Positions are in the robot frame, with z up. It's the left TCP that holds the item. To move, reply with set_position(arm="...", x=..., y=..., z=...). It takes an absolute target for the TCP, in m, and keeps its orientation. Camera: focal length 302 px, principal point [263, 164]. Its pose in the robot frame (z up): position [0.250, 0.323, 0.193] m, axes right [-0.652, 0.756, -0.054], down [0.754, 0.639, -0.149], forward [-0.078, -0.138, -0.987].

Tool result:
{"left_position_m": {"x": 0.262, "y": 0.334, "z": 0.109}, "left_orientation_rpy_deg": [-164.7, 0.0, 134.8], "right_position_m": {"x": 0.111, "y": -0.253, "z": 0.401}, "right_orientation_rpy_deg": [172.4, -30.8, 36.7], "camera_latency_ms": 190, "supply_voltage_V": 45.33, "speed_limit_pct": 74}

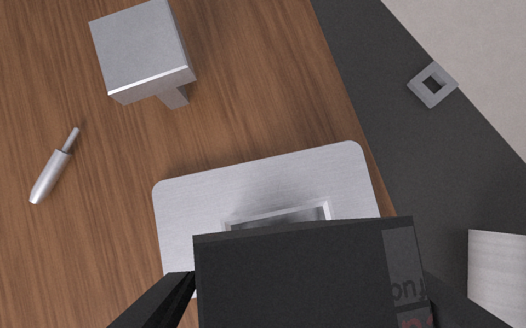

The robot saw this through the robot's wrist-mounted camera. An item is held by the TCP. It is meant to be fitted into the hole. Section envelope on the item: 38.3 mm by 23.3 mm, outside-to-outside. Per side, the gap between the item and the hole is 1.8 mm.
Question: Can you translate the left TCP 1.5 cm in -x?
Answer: set_position(arm="left", x=0.247, y=0.334, z=0.109)
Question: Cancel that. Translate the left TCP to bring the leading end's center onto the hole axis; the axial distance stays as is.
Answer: set_position(arm="left", x=0.255, y=0.340, z=0.109)
